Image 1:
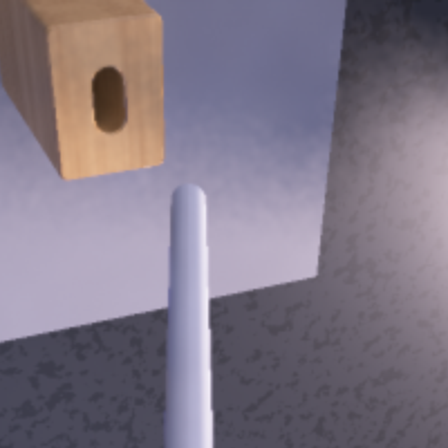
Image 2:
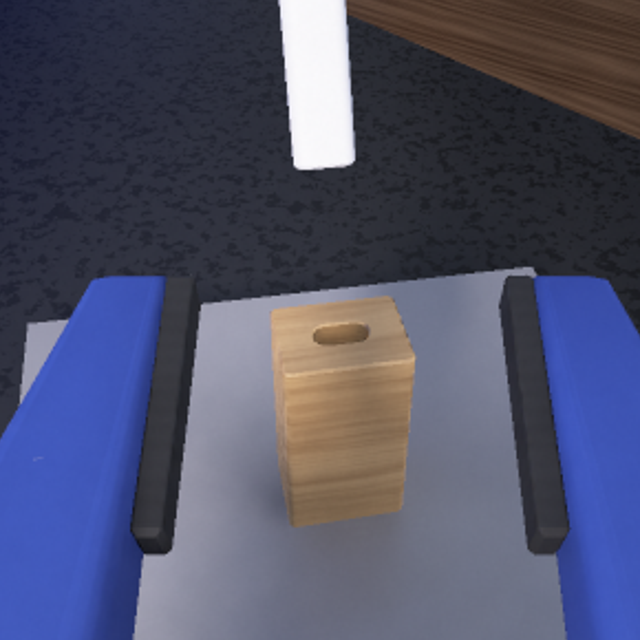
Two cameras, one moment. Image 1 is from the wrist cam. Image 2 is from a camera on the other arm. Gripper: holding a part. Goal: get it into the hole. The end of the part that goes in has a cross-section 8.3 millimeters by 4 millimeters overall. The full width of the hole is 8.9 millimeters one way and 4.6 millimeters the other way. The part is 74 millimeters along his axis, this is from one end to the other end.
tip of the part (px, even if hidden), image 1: [188, 215]
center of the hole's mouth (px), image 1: [109, 101]
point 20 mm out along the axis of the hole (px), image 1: [157, 159]
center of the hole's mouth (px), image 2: [341, 332]
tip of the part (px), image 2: [324, 165]
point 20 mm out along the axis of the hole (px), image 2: [342, 227]
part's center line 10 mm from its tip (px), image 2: [319, 89]
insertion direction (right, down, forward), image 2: [-0.02, 0.76, 0.65]
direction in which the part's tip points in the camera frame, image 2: [0.07, 0.93, 0.35]
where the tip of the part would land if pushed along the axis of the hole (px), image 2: [324, 335]
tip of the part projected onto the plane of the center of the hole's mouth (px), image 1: [111, 120]

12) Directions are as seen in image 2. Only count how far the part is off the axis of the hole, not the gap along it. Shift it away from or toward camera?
Away

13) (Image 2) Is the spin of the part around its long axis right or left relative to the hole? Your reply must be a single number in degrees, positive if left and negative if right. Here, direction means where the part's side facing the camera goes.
0.0

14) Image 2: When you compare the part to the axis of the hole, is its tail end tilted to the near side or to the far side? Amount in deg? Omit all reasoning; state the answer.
far side, 20.4°

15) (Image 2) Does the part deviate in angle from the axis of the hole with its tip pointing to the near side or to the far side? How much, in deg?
near side, 20.4°

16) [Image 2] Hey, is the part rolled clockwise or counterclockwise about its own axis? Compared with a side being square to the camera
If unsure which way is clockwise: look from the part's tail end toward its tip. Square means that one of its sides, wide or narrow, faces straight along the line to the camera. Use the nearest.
counterclockwise

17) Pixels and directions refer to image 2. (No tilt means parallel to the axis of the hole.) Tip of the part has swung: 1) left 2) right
2

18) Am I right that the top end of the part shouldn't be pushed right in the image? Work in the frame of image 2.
No

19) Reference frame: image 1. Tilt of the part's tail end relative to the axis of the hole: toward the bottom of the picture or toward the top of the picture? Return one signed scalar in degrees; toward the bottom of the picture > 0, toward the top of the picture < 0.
0.7

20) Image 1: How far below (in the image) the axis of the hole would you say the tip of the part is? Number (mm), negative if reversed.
2.6

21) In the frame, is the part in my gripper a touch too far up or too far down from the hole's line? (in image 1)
down
